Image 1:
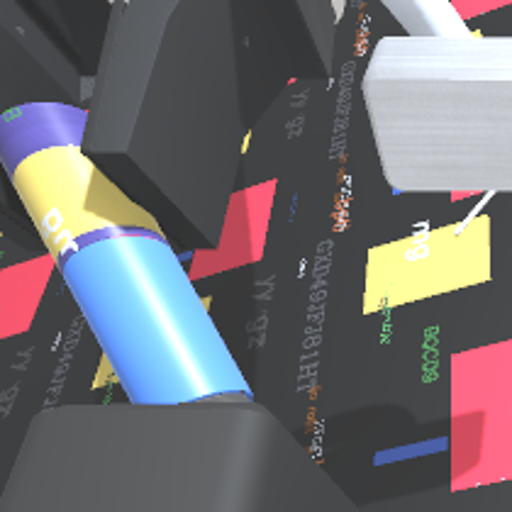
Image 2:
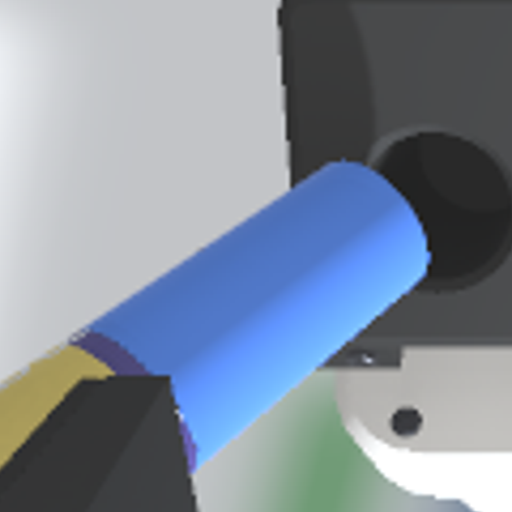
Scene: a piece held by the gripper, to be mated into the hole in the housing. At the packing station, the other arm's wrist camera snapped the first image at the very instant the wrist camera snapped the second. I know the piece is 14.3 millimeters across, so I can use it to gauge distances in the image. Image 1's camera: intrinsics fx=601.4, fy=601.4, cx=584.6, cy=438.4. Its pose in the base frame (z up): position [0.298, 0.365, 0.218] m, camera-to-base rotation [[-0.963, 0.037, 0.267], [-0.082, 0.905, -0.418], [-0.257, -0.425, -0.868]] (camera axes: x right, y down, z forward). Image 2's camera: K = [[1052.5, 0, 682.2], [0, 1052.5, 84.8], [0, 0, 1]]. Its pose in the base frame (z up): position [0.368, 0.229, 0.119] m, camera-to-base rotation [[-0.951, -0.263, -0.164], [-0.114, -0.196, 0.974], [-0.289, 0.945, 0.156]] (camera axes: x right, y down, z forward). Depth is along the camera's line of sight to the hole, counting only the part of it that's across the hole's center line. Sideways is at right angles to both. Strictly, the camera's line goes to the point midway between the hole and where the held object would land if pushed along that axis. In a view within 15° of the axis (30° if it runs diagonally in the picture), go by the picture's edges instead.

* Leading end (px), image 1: (204, 417)
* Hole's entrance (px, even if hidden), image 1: (225, 450)
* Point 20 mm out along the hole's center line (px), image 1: (252, 335)
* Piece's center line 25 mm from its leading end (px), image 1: (126, 274)
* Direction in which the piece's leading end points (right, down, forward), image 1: [0.51, 0.86, -0.06]
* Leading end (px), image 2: (373, 222)
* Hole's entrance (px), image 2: (433, 210)
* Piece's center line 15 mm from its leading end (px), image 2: (250, 315)
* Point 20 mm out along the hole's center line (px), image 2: (375, 280)
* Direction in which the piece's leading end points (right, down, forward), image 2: [0.49, -0.44, 0.75]
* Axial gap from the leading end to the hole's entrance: 5.7 mm
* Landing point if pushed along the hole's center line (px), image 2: (390, 205)
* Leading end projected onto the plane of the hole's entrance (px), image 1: (195, 452)
